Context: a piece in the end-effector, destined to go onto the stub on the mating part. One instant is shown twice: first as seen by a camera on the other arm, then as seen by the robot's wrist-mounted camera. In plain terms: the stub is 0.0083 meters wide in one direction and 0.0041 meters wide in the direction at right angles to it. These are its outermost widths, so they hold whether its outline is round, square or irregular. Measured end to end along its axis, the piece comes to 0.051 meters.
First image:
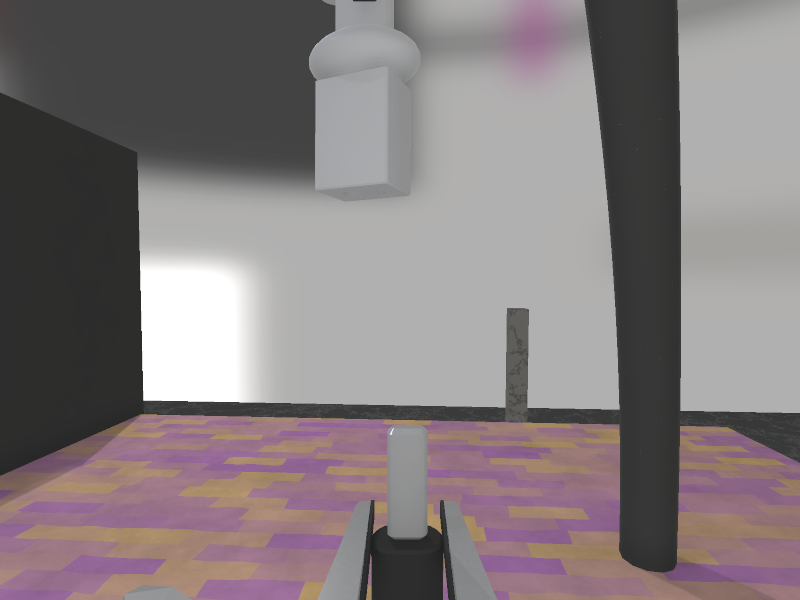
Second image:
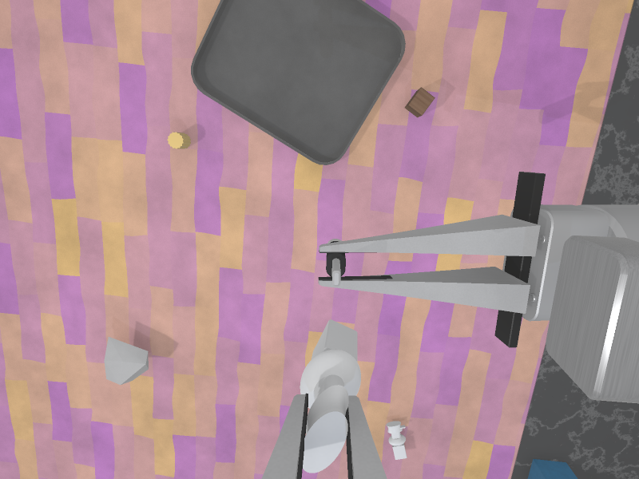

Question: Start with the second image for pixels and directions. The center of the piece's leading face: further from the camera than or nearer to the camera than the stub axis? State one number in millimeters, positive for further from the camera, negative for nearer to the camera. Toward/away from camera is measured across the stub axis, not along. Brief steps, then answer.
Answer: The second image: leading end at (334, 342), stub at (336, 279)
The first image: leading end at (363, 193), stub at (407, 426)
Let g be the gap along the axis, d the offset away from the second image's camera, and s the offset to the right in the second image
s ≈ -1.4 mm
In the second image it looks 23.5 mm out along the axis: 0.33 g + 0.94 d + 0.01 s = 23.5
In the first image it looks 44.7 mm out along the axis: 0.95 g - 0.02 d - 0.32 s = 44.7
Solving: g = 46.8 mm, d = 8.6 mm
Answer: 8.6
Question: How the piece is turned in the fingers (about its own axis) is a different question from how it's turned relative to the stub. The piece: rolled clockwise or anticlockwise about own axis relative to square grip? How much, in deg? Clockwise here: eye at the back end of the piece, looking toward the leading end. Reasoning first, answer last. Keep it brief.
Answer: Across its leading end, its midline runs from (320, 335) to (348, 348)
Square in the fingers, that would run from (319, 341) to (350, 343)
So it's rolled about 24° clockwise
Answer: Clockwise, 24°
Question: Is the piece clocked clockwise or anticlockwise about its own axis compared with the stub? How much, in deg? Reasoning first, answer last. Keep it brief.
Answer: Across its leading end, its midline runs from (320, 335) to (348, 348)
Matched to the stub, that would run from (319, 341) to (350, 343)
So it's rolled about 23° clockwise
Answer: Clockwise, 23°
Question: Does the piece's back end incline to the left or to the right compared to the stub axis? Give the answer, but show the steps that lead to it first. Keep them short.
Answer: Leading end at (334, 342)
50 mm back along its center line: (323, 440)
If it were straight, that would be at (336, 442)
The difference has a component of 13.1 px to the left
At about 4.06 px/mm, that's 13.1 / 4.06 = 3.2 mm
Its back end leans asin(3.2 / 50) = 4° that way, so its leading end points to the right
Answer: Left
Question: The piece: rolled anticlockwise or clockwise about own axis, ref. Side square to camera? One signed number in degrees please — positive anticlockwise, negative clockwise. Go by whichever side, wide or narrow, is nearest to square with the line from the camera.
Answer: -19
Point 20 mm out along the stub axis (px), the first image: (407, 328)
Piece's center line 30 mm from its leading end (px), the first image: (364, 40)
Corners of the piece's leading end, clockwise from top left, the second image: (329, 318), (358, 331), (340, 365), (312, 352)
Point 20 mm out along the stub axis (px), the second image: (337, 294)
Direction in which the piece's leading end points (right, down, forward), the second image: [0.08, -0.24, 0.97]
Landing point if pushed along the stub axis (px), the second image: (334, 295)
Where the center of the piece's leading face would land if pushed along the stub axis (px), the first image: (365, 425)
